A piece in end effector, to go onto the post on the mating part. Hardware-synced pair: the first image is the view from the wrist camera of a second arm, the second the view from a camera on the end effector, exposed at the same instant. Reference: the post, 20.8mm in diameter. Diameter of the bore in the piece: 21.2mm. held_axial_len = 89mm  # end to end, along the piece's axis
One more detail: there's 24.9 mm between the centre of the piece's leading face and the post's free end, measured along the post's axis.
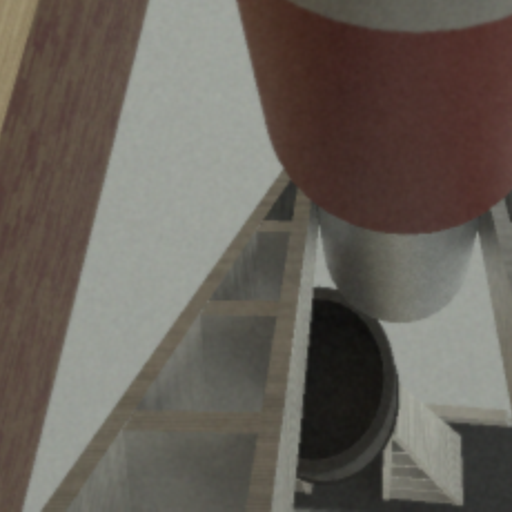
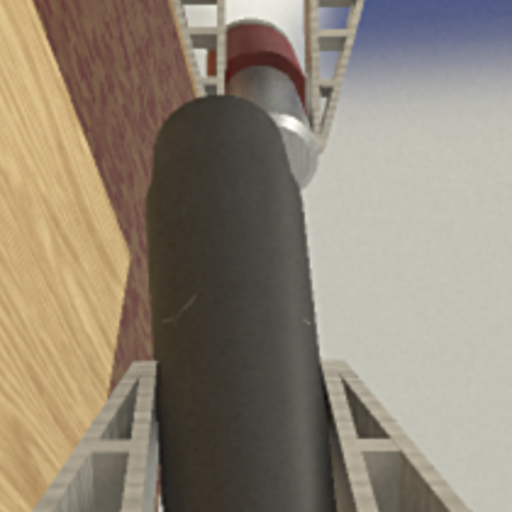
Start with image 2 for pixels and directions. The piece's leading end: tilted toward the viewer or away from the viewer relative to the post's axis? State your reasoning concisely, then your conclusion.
Leading end at (219, 155)
50 mm back along its center line: (233, 321)
If it were straight, that would be at (227, 295)
The difference has a component of 27.6 px away from the viewer
At about 6.81 px/mm, that's 27.6 / 6.81 = 4.1 mm
Its back end leans asin(4.1 / 50) = 5° that way, so its leading end points toward the viewer
Answer: Toward
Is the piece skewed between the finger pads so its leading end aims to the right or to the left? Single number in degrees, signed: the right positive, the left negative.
-1
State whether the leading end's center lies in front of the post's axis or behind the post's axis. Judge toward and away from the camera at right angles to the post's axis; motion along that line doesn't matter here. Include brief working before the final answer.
Image 2: leading end at (219, 155), post at (272, 161)
Image 1: leading end at (316, 374), post at (396, 245)
Let g be the gap along the axis, d the offset away from image 2's camera, and s the offset to the right in image 2
s ≈ -10.6 mm
In image 2 it looks -3.2 mm out along the axis: 0.38 g + 0.92 d + 0.07 s = -3.2
In image 1 it looks 19.0 mm out along the axis: 0.32 g - 0.94 d + 0.1 s = 19.0
Solving: g = 24.8 mm, d = -12.9 mm
Answer: In front
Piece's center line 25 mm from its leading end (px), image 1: (327, 394)
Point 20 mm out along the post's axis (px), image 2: (281, 199)
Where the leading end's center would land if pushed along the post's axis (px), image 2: (216, 112)
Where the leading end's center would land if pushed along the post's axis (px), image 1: (304, 331)
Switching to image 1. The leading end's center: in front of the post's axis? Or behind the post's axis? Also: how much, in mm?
9.4 mm in front
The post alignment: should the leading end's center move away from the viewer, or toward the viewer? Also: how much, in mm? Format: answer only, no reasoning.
9.4 mm away
